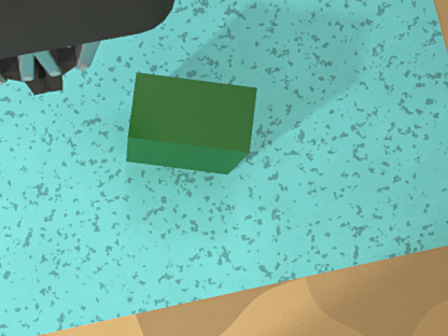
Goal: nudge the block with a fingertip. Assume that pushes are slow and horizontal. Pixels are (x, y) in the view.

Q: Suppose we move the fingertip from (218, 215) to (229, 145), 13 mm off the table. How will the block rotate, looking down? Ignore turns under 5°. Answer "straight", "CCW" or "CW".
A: CCW
